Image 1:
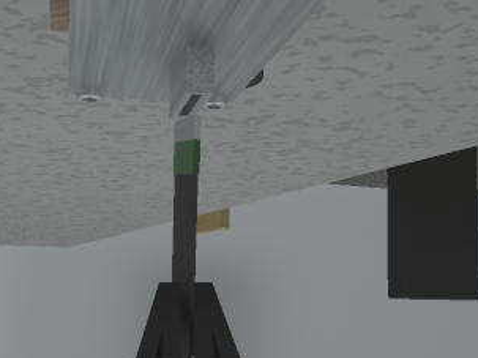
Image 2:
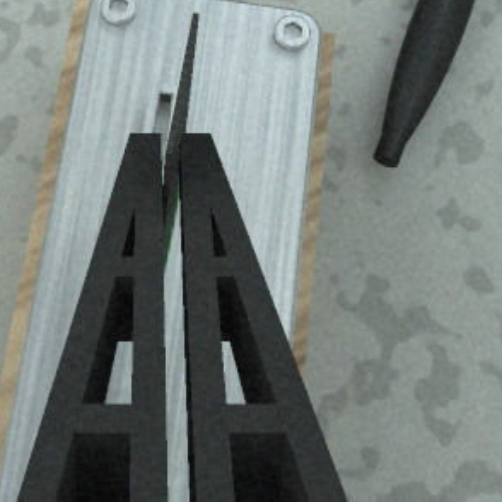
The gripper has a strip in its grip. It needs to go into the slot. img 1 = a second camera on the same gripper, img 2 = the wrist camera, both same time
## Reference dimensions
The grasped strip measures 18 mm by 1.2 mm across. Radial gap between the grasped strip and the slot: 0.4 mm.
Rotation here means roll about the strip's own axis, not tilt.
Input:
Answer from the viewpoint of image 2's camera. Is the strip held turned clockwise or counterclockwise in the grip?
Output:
Clockwise
